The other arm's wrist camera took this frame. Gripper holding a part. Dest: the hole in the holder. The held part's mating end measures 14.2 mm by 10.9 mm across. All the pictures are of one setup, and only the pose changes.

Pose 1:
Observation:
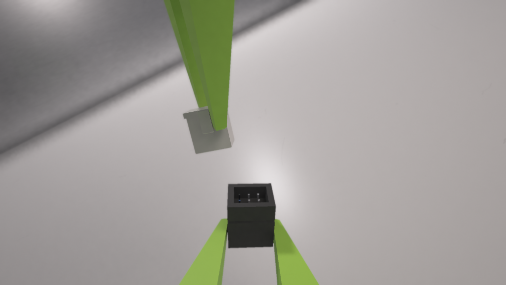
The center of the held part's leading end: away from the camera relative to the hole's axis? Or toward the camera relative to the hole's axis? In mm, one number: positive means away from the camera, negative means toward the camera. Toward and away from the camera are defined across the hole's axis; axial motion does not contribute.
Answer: 0.0
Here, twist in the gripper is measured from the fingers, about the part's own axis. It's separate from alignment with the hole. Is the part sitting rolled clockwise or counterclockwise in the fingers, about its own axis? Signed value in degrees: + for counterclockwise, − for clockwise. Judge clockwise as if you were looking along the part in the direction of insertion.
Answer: -25.5
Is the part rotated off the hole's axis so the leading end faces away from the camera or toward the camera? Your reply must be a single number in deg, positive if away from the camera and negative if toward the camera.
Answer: -12.5
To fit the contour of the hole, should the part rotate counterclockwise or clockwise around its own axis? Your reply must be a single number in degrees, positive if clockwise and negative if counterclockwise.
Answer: -4.5
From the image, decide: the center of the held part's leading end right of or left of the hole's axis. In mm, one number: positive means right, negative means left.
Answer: -14.2
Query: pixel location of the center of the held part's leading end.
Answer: [216, 147]

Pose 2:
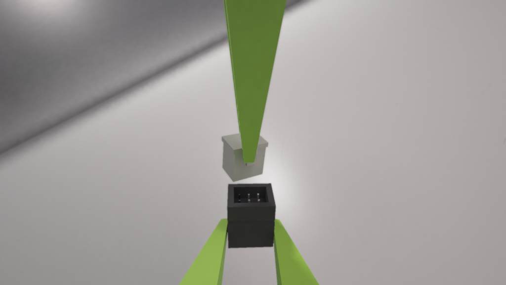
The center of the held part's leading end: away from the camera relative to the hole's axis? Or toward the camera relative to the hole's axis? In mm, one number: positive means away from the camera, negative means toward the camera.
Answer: 4.4
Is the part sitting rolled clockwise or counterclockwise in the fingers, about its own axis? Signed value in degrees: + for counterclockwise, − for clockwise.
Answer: 23.5
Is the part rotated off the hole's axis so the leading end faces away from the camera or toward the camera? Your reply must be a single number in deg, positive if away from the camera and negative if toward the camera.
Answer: 4.1
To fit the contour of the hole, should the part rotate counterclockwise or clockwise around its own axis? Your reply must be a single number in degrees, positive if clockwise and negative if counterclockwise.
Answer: 26.3
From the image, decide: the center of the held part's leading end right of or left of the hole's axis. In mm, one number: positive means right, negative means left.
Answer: -3.8
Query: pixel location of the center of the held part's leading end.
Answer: [242, 171]

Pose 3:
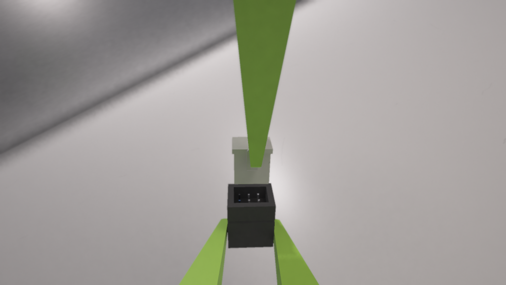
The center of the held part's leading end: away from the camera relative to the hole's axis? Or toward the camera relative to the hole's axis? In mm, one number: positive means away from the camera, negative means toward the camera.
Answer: 0.0
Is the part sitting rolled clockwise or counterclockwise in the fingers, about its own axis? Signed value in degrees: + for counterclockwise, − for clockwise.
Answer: 0.0
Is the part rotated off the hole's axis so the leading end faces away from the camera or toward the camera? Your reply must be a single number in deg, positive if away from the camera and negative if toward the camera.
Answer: 0.0
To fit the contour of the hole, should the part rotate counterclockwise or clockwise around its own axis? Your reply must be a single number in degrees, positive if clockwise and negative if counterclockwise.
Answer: 0.0
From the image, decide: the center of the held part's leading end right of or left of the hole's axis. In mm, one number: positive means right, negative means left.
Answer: 0.0
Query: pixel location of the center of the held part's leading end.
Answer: [251, 177]

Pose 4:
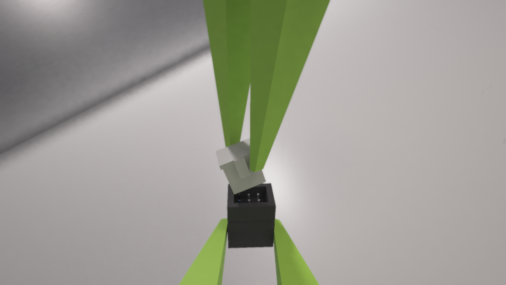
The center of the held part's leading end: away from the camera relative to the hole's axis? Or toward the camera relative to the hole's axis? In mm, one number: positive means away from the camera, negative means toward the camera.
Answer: 0.7
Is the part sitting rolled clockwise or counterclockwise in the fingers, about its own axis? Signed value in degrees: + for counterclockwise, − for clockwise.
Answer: -23.8
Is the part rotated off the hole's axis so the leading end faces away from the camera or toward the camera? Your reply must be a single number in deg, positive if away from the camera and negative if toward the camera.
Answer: 7.1
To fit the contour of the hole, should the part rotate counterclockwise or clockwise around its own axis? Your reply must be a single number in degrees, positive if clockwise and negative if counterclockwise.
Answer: 9.6
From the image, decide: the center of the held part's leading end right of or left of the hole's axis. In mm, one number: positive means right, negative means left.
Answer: -1.4
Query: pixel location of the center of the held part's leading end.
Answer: [247, 180]

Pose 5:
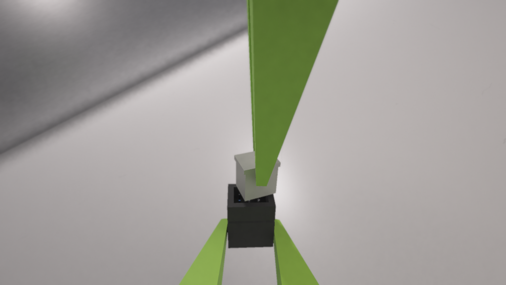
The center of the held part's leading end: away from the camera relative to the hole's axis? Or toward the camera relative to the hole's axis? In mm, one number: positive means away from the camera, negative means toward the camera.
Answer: 0.2
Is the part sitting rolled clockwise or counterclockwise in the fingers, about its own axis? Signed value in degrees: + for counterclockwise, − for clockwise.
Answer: 19.4
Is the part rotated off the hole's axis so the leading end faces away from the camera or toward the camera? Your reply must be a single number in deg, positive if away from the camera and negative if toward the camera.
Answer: 4.9
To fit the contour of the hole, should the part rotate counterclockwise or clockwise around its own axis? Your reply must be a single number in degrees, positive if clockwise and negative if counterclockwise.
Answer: 19.3
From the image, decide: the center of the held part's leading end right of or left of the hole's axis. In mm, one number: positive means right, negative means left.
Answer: 2.1
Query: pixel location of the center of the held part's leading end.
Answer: [255, 189]

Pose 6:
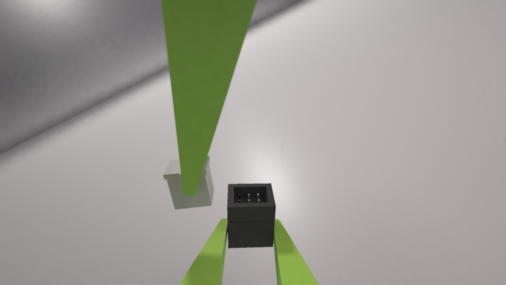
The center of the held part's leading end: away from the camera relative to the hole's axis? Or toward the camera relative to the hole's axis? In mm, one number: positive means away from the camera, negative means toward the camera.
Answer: -6.4
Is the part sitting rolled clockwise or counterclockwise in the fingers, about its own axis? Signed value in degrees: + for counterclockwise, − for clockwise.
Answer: 1.7
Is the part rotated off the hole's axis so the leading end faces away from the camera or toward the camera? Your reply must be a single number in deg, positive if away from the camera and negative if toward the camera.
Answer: -2.0
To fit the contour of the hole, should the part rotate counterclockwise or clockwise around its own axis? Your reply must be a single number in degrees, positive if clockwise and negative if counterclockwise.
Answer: -1.4
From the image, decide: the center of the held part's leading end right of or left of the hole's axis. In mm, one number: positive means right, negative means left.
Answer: -23.1
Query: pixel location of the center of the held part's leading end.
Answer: [195, 199]

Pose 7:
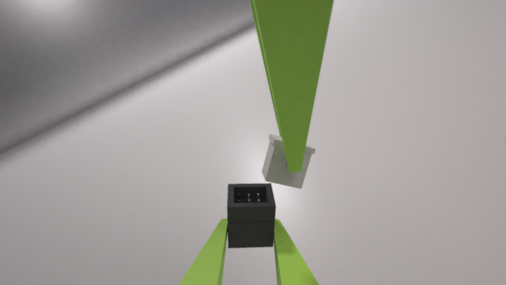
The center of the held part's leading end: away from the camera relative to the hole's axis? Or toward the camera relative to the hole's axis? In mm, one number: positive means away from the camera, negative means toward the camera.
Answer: -7.8
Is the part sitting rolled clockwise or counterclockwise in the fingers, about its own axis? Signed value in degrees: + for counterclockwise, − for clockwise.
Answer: -4.9
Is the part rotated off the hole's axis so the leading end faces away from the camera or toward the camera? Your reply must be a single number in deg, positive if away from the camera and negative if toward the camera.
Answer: -16.4
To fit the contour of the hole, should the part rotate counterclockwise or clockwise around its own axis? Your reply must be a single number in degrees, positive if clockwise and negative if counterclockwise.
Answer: 0.0
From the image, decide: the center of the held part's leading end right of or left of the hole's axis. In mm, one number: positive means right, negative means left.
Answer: 12.1
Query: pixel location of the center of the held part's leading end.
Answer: [280, 180]

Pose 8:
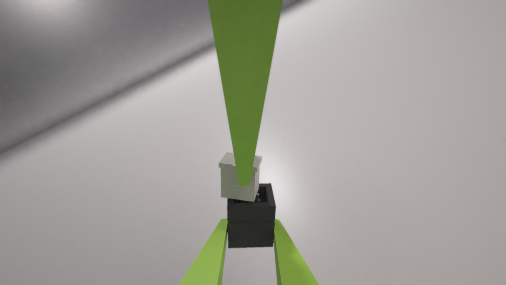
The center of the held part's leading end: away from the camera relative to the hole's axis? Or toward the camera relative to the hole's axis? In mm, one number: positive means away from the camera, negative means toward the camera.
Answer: -0.6
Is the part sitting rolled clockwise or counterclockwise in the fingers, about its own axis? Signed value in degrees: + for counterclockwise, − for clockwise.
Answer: -14.9
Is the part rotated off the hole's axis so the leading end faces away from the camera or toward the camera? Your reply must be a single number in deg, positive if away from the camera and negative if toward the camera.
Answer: -4.6
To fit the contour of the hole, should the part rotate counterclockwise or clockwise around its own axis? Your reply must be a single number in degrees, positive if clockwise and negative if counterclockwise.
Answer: -14.8
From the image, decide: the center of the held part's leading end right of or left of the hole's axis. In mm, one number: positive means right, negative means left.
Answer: -4.5
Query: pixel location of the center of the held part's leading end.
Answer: [240, 193]
